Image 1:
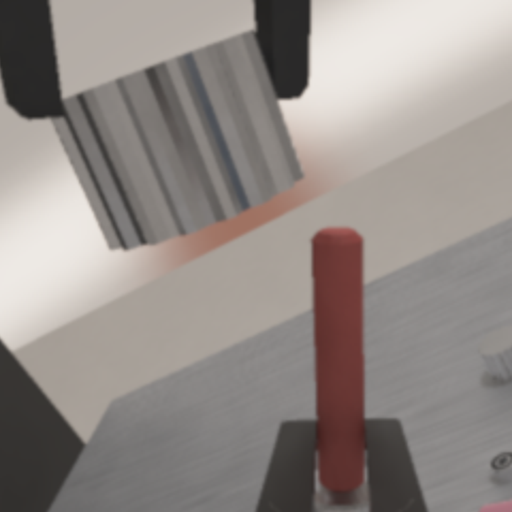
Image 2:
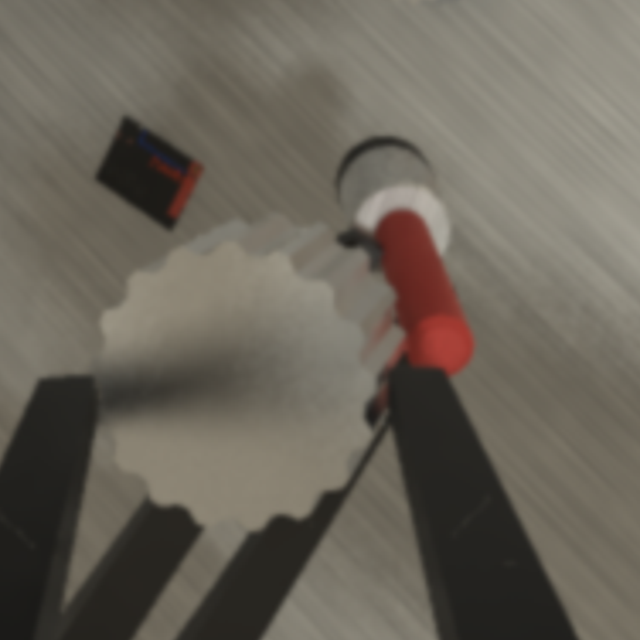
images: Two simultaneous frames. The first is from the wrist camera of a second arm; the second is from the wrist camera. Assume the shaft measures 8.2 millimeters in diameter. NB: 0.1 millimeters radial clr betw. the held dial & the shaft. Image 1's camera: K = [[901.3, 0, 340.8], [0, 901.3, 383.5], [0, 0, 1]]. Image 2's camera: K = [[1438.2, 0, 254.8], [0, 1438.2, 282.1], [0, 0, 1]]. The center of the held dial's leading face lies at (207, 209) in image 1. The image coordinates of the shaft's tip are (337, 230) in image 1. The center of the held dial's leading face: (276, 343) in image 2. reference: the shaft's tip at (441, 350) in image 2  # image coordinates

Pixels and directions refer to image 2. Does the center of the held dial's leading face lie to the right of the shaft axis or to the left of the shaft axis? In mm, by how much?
left, 18.8 mm
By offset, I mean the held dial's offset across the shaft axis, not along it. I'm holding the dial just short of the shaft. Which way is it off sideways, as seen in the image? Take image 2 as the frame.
Left.
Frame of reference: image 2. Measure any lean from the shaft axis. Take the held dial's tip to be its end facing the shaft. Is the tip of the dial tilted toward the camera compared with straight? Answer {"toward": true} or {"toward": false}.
{"toward": false}
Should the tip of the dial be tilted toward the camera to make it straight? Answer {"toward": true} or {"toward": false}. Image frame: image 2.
{"toward": true}
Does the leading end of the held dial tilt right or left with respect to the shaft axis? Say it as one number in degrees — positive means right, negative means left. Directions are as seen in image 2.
13
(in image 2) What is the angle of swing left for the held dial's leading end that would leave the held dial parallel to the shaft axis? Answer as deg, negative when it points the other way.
13
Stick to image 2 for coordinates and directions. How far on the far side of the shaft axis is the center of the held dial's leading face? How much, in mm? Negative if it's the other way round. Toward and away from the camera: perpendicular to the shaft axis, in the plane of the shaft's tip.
-7.5
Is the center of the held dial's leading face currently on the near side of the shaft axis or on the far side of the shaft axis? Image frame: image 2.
near side
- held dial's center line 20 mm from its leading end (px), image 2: (230, 386)
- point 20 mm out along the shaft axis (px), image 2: (466, 424)
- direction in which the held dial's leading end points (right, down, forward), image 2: [0.25, -0.18, 0.95]
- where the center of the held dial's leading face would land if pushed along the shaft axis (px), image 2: (275, 326)
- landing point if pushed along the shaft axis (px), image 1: (209, 245)
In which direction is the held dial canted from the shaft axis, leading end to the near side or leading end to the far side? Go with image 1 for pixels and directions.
near side
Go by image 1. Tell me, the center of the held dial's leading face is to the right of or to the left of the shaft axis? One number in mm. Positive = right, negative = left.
-19.3
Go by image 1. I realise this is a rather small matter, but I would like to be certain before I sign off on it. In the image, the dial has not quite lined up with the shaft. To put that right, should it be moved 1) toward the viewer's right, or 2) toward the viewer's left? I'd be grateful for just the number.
1
